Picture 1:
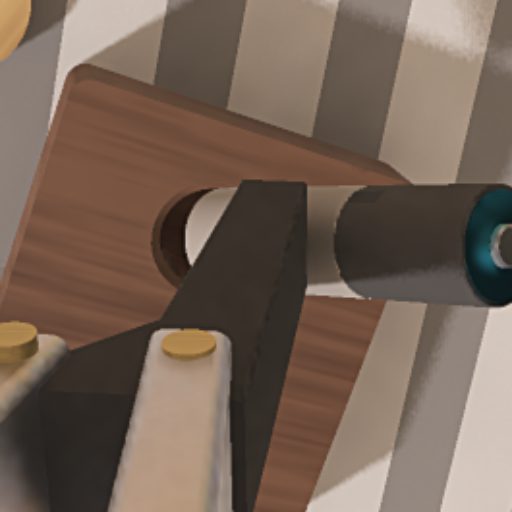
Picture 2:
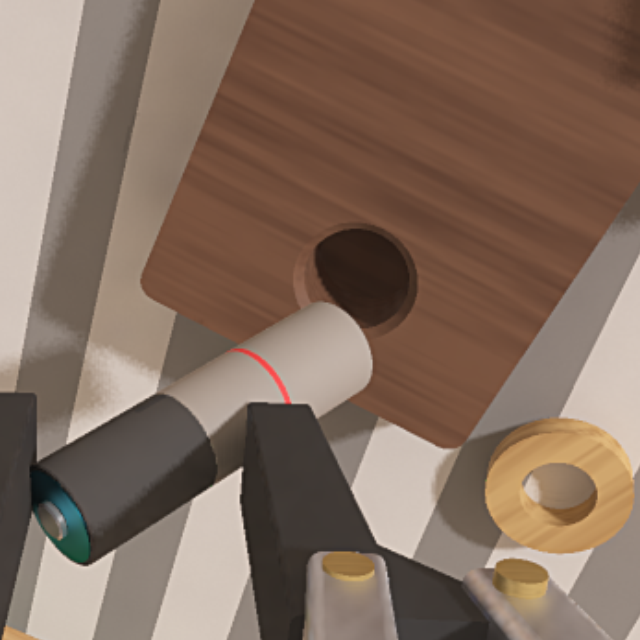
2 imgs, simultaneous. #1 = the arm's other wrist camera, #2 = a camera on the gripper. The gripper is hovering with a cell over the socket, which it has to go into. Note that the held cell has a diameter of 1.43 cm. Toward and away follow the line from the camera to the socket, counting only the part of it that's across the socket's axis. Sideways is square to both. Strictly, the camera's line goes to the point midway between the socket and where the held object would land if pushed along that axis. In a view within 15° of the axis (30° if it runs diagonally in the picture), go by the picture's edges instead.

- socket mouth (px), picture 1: [212, 240]
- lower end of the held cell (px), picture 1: [224, 238]
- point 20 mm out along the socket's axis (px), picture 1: [232, 280]
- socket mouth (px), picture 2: [354, 283]
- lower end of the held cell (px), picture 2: [335, 347]
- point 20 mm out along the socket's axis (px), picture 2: [329, 332]
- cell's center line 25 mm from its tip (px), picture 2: [206, 425]
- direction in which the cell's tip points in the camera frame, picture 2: [0.77, -0.46, 0.45]
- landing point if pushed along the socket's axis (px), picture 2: [352, 311]
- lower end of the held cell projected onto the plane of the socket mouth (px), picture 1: [210, 212]
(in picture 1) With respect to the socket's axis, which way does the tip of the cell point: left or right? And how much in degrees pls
left, 33 deg
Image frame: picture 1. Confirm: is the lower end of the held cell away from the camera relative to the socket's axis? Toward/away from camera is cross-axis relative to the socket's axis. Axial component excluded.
no
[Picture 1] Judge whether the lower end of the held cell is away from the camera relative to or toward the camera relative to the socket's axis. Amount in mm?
toward, 4 mm
